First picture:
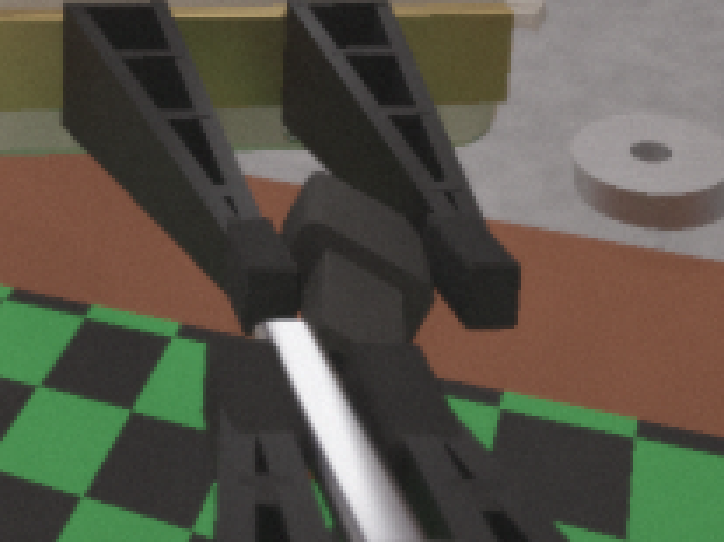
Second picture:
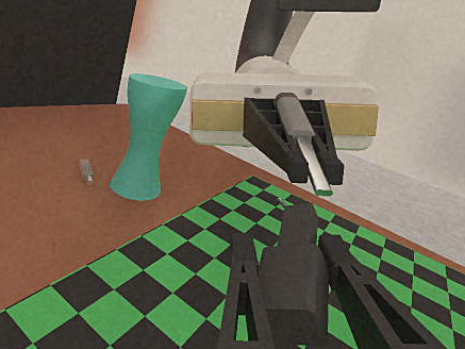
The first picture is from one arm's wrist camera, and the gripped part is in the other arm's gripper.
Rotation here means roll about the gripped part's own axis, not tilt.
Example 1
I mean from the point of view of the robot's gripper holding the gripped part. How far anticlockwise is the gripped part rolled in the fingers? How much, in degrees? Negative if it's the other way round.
+26
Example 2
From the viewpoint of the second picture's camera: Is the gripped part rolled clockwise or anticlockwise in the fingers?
Anticlockwise
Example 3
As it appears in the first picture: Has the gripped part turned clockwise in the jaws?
Yes
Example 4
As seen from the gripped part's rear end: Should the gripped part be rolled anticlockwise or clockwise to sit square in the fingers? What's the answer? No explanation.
Clockwise
